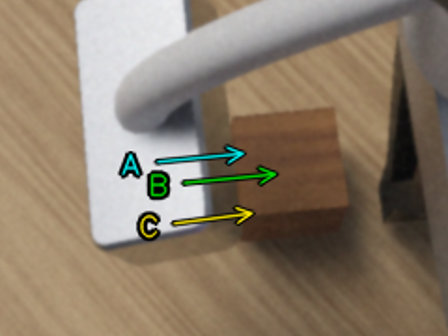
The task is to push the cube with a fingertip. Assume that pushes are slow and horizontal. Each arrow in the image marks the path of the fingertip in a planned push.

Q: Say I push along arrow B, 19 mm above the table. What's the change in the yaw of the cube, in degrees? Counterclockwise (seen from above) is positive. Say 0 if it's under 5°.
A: 0
